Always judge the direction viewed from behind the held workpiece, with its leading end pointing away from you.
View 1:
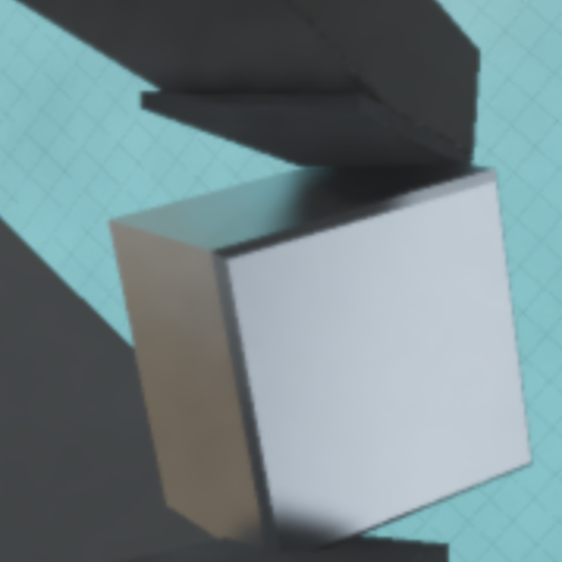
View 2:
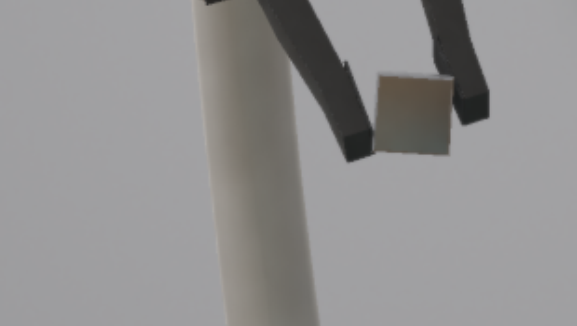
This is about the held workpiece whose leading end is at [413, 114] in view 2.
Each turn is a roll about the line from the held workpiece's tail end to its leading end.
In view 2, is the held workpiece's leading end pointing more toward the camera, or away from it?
toward
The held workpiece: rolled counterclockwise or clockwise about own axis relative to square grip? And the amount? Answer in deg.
counterclockwise, 19.9°
